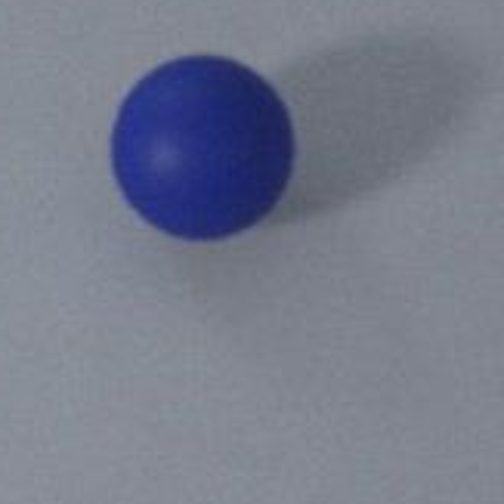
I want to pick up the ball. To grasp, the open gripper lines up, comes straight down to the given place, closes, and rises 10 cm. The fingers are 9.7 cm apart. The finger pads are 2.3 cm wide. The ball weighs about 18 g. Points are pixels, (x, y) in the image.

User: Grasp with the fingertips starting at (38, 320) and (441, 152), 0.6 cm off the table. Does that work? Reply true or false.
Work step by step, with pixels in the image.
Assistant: Way in: clear.
The fingers overlap it by 3.2 cm from their tips.
Width at the pads: 3.6 cm
Once gripped, the pads press on it about 20° from head-on.
Weight: about 18 g
Center of mass: (202, 148), 1.2 cm horizontally from the middle of where it's gripped
The pads can hold that.
Answer: true
